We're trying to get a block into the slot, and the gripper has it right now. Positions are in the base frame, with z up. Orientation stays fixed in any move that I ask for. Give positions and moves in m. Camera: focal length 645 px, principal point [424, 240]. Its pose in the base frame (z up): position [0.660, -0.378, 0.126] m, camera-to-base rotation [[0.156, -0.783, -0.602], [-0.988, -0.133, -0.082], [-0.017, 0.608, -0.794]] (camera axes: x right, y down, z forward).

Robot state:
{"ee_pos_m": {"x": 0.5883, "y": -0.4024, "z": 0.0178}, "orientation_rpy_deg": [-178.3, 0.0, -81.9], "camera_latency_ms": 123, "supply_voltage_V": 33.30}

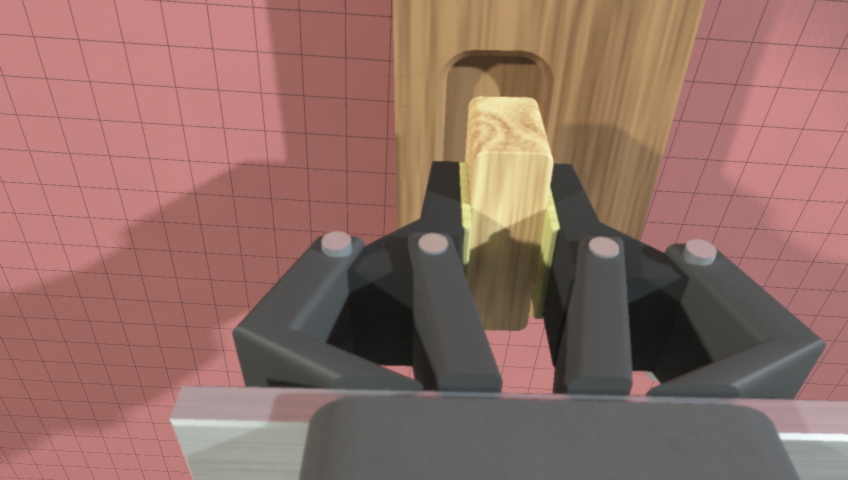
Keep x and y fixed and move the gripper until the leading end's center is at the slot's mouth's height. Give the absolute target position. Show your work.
Now at {"x": 0.5883, "y": -0.4024, "z": 0.0178}
Move by {"x": 0.0000, "y": 0.0000, "z": -0.0162}
x: 0.5883 + 0.0000 = 0.5883
y: -0.4024 + 0.0000 = -0.4024
z: 0.0178 - 0.0162 = 0.0016
=> {"x": 0.5883, "y": -0.4024, "z": 0.0016}
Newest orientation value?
[-178.3, 0.0, -81.9]
